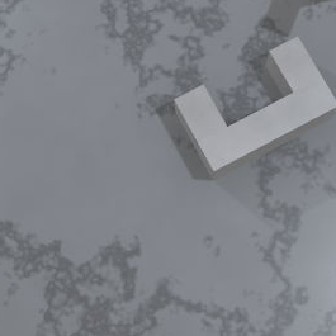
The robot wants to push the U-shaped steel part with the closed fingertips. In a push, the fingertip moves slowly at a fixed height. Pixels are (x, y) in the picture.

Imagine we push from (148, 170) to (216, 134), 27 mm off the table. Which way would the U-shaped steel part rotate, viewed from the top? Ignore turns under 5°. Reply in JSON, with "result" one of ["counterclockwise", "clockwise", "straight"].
{"result": "straight"}
